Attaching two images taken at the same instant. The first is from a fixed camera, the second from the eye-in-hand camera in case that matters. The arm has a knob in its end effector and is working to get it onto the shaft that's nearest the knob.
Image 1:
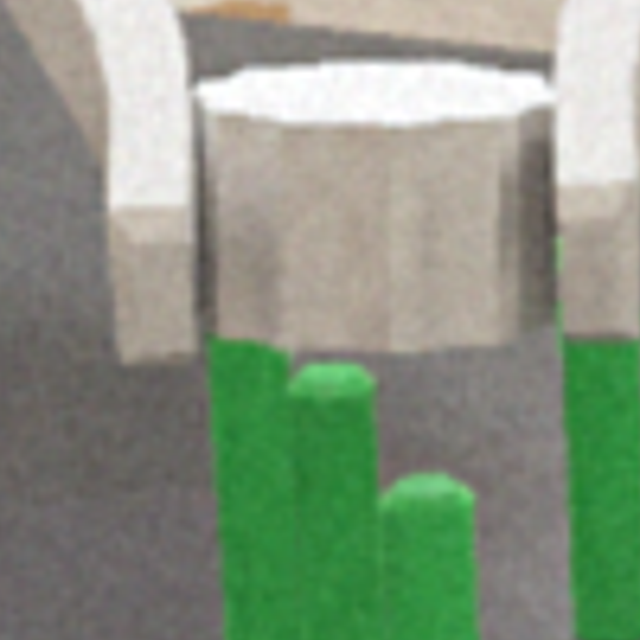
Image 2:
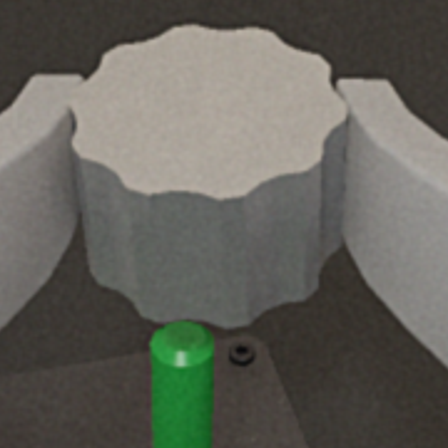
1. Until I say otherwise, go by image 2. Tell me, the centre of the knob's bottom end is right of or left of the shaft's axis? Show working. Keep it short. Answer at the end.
Lower end at [212, 228], shaft at [182, 336]
Gap along the axis ≈ 17.0 mm
Pushed straight on, it lands at [211, 327]
Its miss has a component of 28.2 px right
Scale that way ≈ 7.38 px/mm
Offset = 28.2 / 7.38 = 3.8 mm
Answer: Right
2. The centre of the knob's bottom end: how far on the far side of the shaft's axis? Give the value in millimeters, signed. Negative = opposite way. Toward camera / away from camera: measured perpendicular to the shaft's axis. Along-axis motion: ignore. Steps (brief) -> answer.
Image 2: lower end at [212, 228], shaft at [182, 336]
Image 1: lower end at [375, 318], shaft at [425, 486]
Let g be the gap along the axis, d the offset away from image 2's camera, and s the offset to the right in image 2
s ≈ 3.8 mm
In image 2 it looks 13.5 mm out along the axis: 0.73 g + 0.69 d - 0.01 s = 13.5
In image 1 it looks 15.6 mm out along the axis: 0.95 g - 0.31 d = 15.6
Solving: g = 17.0 mm, d = 1.7 mm
Answer: +1.7
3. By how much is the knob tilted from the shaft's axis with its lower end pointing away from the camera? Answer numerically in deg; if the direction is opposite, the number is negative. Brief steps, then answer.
Lower end at [212, 228]
20 mm back along its center line: [205, 108]
If it were straight, that would be at [214, 97]
The difference has a component of 9.6 px toward the camera
At about 4.41 px/mm, that's 9.6 / 4.41 = 2.2 mm
Its top leans asin(2.2 / 20) = 6° that way, so its lower end points away from the camera
Answer: +6
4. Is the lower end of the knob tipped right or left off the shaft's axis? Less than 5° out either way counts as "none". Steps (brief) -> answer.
Lower end at [212, 228]
20 mm back along its center line: [205, 108]
If it were straight, that would be at [214, 97]
The difference has a component of 9.0 px left
At about 8.36 px/mm, that's 9.0 / 8.36 = 1.1 mm
Its top leans asin(1.1 / 20) = 3° that way, so its lower end points right
Answer: none
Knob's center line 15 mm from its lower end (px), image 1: [375, 155]
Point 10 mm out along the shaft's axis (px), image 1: [420, 383]
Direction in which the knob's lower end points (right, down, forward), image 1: [0.01, 0.95, 0.32]
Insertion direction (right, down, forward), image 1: [0.07, 0.91, 0.42]
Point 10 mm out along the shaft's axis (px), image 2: [182, 279]
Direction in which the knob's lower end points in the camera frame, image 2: [0.04, 0.81, 0.58]
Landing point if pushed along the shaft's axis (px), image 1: [384, 494]
